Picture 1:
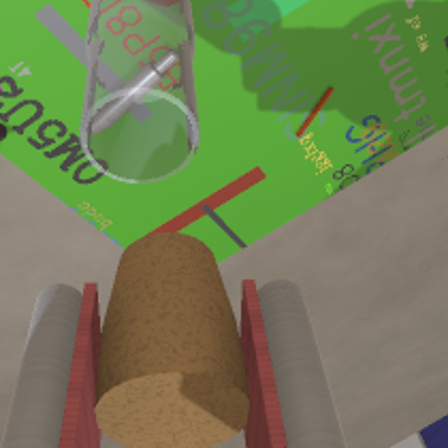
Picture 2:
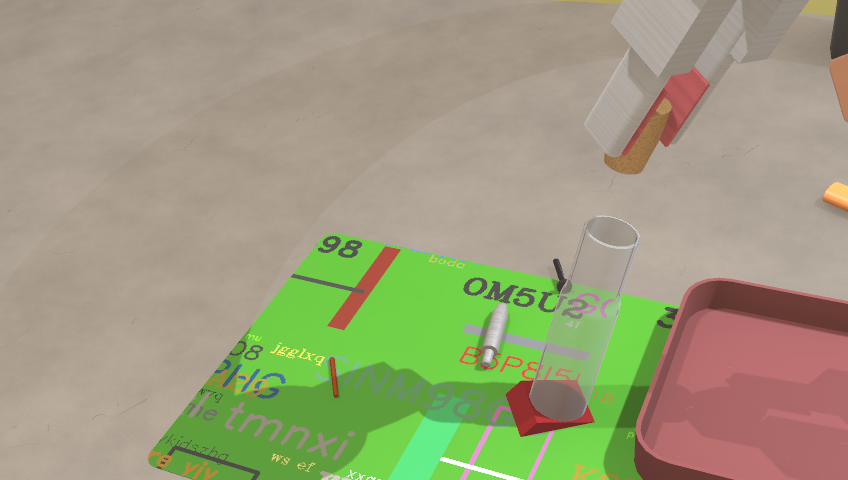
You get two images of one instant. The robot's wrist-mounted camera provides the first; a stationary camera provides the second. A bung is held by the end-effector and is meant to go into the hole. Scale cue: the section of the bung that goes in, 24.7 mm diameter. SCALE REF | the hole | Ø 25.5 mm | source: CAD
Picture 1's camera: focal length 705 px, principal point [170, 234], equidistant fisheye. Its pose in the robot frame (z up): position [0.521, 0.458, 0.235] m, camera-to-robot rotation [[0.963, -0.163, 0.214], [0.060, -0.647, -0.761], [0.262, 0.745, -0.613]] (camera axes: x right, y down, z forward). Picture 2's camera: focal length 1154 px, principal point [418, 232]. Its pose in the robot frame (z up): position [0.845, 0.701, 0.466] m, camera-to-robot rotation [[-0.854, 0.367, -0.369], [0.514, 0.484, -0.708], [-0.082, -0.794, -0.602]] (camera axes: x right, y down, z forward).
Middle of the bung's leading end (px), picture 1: [167, 266]
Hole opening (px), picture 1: [139, 138]
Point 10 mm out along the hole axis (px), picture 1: [139, 165]
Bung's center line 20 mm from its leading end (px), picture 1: [170, 348]
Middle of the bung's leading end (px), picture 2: [623, 163]
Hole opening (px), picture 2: [612, 231]
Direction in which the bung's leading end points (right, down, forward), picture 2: [-0.17, 0.81, 0.56]
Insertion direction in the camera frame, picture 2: [-0.17, 0.81, 0.56]
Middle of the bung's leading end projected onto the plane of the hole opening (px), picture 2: [601, 231]
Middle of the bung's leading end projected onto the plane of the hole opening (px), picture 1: [162, 144]
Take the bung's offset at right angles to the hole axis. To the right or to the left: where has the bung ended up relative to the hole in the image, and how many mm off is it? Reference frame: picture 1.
To the right, 5 mm
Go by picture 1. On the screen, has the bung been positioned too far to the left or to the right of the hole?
It has been positioned too far to the right.
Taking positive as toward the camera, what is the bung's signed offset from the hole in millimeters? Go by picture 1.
-2 mm
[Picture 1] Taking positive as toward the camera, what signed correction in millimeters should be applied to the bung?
+2 mm
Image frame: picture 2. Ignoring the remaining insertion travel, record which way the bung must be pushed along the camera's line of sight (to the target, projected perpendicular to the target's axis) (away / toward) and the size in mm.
Away, 3 mm
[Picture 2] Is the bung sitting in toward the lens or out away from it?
in
